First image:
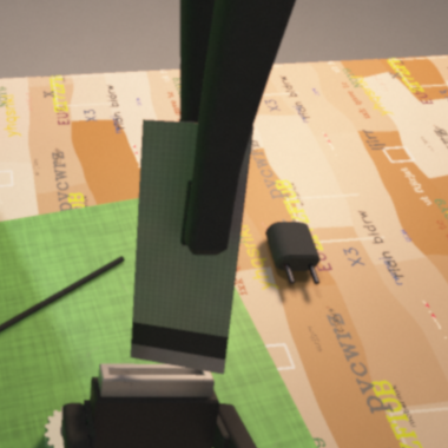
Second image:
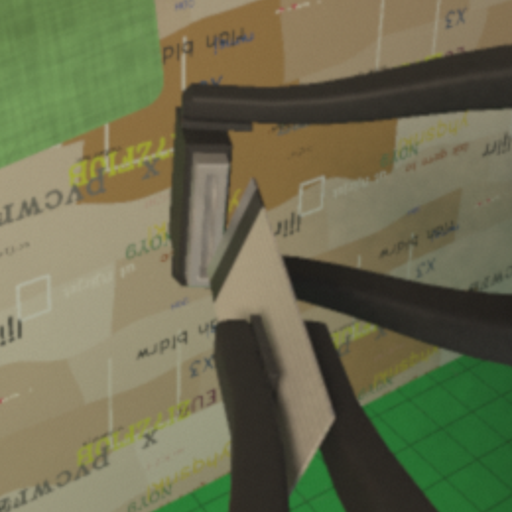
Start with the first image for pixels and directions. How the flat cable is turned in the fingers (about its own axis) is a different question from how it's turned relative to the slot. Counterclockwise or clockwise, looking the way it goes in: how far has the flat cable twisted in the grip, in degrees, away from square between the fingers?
clockwise, 19 degrees

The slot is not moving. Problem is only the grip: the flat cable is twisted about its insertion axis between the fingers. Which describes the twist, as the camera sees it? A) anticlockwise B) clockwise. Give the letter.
B

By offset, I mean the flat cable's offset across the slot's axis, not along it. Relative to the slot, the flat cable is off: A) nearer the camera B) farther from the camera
A

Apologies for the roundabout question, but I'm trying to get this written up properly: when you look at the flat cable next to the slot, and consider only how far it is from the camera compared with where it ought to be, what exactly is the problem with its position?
It's too close to the camera

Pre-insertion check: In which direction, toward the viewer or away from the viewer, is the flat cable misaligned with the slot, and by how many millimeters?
Toward the viewer, 2.1 mm

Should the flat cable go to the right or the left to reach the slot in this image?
The left

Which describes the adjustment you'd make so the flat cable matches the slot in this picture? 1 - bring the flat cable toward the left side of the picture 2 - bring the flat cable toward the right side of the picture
1

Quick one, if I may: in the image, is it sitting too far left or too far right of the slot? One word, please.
right

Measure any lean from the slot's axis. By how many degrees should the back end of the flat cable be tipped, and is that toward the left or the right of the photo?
2°, toward the right.

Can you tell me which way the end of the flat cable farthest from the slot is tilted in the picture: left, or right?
Left

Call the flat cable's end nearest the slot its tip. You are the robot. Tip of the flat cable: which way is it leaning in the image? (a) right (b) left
a

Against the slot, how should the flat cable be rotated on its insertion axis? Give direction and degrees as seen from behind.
Anticlockwise 19°
